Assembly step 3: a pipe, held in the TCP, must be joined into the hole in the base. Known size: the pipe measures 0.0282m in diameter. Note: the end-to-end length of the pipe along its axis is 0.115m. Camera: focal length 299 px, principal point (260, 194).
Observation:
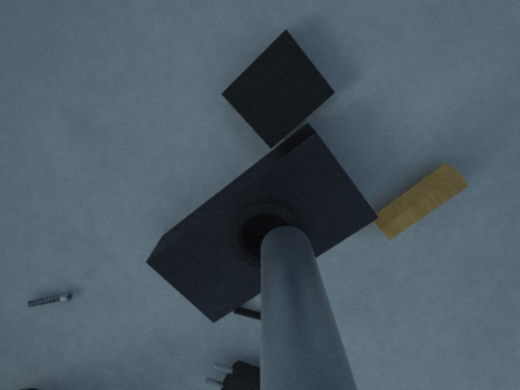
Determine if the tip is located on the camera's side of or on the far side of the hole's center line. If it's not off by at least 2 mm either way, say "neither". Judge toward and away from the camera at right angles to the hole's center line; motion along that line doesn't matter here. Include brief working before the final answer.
Tip at (285, 248), hole at (265, 238)
Gap along the axis ≈ 0.8 mm
Pushed straight in, it lands at (285, 248)
Its miss has a component of 11.3 px away from the camera
Scale that way ≈ 1.54 px/mm
Offset = 11.3 / 1.54 = 7.3 mm
=> Far side
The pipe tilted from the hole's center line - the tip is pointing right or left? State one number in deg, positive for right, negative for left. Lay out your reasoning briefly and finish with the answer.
Tip at (285, 248)
50 mm back along its center line: (295, 310)
If it were straight, that would be at (294, 315)
The difference has a component of 1.3 px right
At about 2.47 px/mm, that's 1.3 / 2.47 = 0.5 mm
Its back end leans asin(0.5 / 50) = 1° that way, so its tip points left
=> -1
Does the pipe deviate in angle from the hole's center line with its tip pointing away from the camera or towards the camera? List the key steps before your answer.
If it were straight, the pipe would be seen about 33° from end-on
It's seen about 30° from end-on
Its back end leans 33 - 30 = 3° towards the camera, so its tip points away from the camera
=> Away
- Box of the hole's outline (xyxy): [240, 215, 291, 259]
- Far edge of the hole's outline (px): (267, 259)
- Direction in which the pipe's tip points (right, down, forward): [0.00, -0.33, 0.94]
